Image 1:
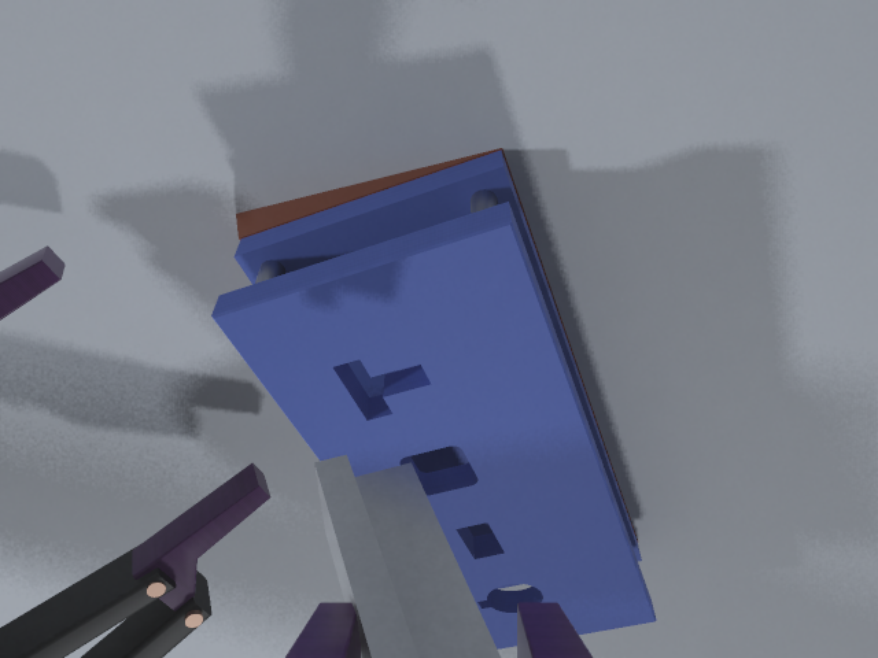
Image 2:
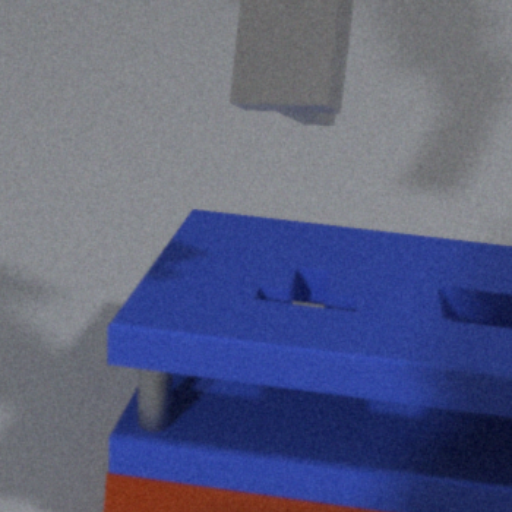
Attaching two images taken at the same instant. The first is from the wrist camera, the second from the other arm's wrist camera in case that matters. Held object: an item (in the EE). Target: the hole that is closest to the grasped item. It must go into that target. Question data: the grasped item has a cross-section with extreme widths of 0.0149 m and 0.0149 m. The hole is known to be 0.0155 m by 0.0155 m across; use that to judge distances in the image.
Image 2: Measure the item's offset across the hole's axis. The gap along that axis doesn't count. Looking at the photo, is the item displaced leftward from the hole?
Yes
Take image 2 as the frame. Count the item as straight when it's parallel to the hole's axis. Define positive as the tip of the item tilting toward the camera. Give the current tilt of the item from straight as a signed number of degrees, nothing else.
21
